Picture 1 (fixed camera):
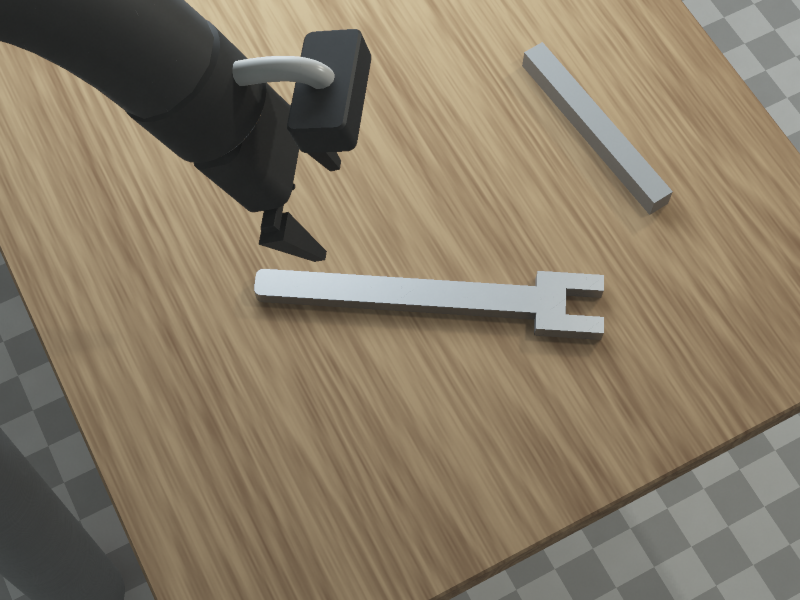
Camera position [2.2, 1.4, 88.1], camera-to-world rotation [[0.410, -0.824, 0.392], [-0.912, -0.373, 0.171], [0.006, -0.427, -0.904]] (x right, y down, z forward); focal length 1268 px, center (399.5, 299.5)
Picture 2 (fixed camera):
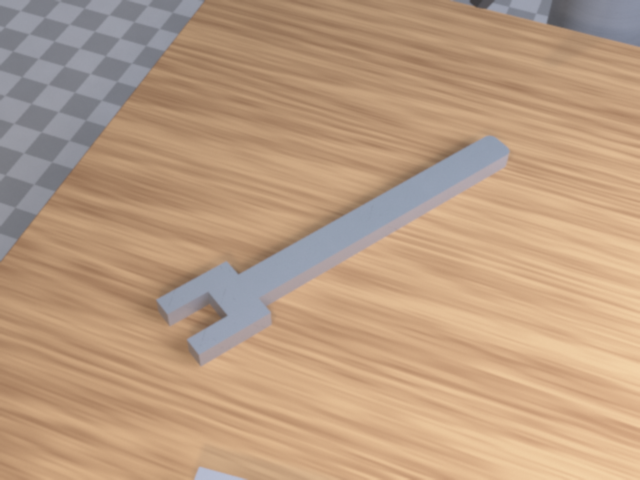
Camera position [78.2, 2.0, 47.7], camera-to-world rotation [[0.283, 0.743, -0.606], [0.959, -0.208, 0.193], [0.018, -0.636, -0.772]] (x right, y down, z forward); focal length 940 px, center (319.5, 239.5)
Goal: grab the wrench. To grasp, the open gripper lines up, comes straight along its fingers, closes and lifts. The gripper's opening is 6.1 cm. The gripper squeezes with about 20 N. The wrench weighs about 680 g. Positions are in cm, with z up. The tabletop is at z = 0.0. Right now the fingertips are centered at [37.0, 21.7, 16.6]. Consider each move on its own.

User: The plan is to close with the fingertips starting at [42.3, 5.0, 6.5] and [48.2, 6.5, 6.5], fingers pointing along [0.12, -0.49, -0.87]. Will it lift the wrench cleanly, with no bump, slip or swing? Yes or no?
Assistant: No

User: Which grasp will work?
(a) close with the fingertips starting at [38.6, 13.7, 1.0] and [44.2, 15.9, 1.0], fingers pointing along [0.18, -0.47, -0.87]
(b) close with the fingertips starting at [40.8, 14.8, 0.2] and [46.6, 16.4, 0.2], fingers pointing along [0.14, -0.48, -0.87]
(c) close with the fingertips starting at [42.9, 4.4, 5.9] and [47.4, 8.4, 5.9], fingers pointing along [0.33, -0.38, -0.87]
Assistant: (a)

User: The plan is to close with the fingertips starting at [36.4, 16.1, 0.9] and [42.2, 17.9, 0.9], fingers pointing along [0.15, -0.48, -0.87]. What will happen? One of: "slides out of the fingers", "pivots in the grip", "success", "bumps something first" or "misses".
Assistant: pivots in the grip

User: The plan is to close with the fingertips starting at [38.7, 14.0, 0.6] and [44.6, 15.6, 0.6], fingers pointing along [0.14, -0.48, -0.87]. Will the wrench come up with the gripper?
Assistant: Yes

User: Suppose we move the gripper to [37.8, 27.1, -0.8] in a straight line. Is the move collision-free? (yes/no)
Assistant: no

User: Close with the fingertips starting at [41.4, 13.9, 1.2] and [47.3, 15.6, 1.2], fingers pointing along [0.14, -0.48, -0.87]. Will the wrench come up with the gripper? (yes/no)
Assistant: no
